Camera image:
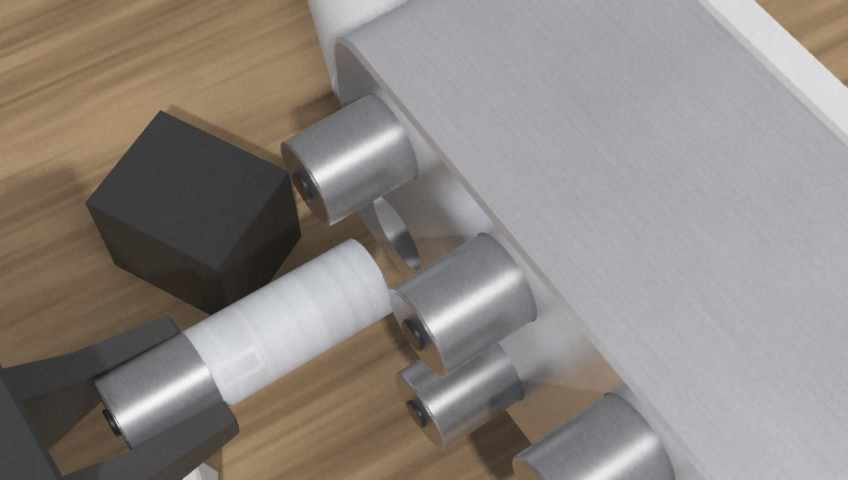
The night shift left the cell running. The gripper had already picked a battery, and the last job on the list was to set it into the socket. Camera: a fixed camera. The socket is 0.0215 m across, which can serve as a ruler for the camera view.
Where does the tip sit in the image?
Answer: (371, 275)

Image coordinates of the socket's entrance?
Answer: (396, 232)

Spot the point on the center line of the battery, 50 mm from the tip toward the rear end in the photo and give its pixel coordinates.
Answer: (191, 377)

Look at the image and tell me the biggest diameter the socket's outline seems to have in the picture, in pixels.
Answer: 85 px

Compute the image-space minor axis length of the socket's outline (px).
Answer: 22 px

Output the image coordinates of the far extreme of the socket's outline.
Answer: (388, 238)

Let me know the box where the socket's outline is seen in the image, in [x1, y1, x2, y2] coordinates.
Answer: [373, 195, 420, 269]

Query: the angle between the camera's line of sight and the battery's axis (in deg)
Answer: 74.9 degrees

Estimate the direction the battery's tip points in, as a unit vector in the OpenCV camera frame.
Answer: [0.83, -0.47, 0.31]

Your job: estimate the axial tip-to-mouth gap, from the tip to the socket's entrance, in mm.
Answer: 12 mm

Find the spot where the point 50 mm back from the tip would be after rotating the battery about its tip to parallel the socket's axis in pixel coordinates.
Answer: (193, 381)

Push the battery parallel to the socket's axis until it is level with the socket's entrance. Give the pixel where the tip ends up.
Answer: (412, 250)

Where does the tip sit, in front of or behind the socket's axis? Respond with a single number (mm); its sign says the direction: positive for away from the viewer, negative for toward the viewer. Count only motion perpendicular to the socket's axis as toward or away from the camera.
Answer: -4

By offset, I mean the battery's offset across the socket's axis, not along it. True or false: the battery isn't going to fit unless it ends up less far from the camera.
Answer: False

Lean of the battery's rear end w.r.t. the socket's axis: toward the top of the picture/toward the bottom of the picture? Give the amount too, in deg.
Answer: up, 1.2 degrees

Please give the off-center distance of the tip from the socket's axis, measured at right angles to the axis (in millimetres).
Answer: 7 mm
